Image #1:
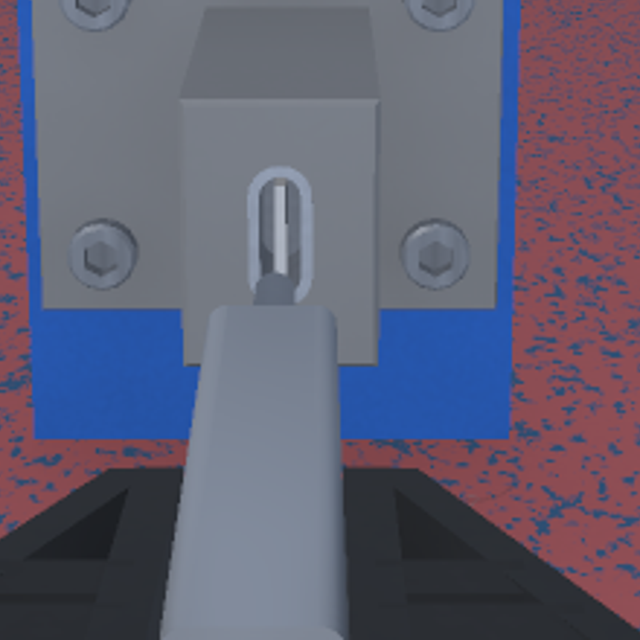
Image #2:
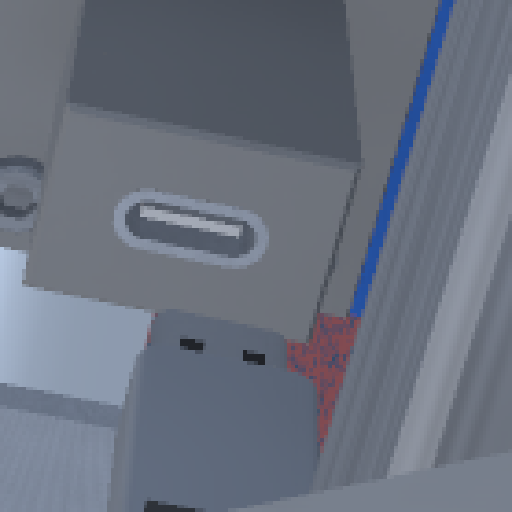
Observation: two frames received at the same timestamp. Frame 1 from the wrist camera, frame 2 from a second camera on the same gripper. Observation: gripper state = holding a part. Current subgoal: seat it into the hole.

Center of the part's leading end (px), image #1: [275, 333]
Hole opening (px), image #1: [280, 237]
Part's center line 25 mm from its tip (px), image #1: [263, 563]
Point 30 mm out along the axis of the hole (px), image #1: [265, 466]
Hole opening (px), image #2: [190, 228]
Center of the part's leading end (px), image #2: [219, 335]
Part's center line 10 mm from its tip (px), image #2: [214, 444]
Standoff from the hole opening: 10.7 mm
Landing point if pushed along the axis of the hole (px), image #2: [221, 235]
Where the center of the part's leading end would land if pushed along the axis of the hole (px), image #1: [279, 265]
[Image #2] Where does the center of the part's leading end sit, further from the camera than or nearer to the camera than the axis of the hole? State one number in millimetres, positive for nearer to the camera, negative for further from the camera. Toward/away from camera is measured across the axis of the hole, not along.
-0.5
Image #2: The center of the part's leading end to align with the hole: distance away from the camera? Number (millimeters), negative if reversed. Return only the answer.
-0.5
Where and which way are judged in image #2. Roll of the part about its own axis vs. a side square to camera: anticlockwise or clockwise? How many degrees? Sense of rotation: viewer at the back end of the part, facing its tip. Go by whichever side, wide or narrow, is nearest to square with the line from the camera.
Clockwise, 11 degrees
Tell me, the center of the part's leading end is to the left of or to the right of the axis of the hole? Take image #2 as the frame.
Right
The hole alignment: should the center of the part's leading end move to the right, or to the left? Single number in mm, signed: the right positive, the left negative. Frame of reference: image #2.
-2.0
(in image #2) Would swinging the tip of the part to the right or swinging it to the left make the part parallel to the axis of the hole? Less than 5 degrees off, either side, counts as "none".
none
